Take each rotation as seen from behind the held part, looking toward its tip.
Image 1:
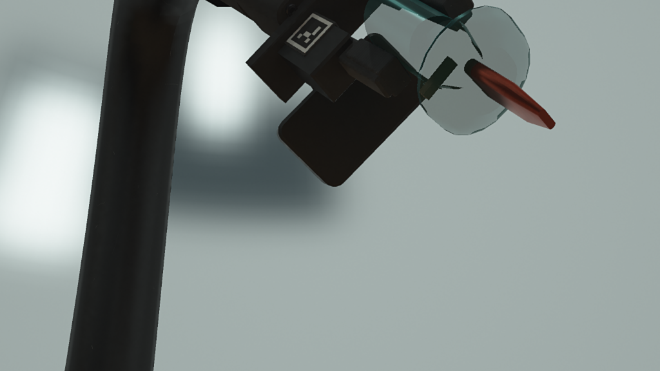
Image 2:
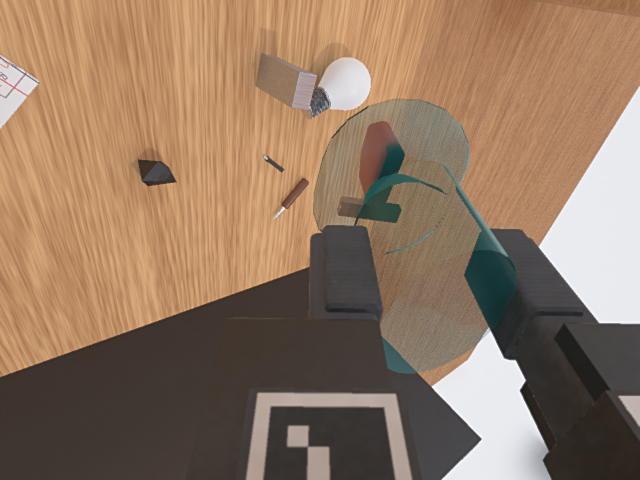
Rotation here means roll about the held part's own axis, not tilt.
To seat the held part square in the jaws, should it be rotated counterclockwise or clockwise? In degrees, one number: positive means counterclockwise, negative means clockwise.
10

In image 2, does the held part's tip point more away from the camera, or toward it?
away

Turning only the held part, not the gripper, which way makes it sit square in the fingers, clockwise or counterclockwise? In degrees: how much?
counterclockwise, 10°
